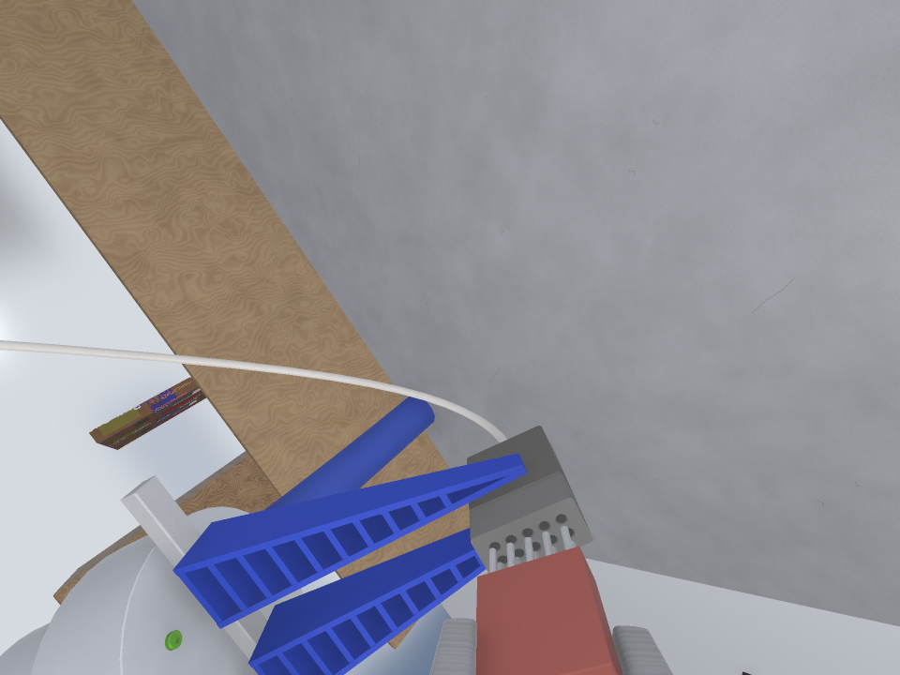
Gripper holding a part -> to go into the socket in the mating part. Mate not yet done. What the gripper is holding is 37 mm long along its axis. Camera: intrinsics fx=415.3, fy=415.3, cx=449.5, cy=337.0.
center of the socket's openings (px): (531, 540)
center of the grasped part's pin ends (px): (531, 547)
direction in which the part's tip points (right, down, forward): [0.09, -0.28, 0.96]
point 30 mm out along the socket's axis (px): (556, 643)
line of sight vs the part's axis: 43°
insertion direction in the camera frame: [0.01, -0.25, 0.97]
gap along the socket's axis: 4.7 mm
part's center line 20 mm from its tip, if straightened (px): (547, 613)
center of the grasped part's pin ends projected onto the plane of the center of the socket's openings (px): (528, 534)
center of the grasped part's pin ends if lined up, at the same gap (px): (534, 553)
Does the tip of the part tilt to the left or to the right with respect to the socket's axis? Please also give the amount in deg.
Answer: right, 4°
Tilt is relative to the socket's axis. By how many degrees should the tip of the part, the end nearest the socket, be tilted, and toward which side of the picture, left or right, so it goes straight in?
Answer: 4° to the left
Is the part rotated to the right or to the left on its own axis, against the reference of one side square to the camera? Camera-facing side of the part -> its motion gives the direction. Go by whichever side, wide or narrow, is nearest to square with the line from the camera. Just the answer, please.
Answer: left
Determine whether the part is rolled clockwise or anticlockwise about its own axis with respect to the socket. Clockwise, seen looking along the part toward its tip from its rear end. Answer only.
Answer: clockwise
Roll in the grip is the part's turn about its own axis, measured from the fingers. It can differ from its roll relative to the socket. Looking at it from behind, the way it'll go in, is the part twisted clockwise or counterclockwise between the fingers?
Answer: counterclockwise
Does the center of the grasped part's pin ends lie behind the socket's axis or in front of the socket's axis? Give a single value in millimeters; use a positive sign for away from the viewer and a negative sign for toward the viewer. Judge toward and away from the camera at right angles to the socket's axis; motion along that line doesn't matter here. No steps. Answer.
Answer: -2.0
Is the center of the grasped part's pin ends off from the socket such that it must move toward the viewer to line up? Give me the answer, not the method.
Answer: no
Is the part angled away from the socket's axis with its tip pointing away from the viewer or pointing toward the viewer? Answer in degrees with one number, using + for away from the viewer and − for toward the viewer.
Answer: -1
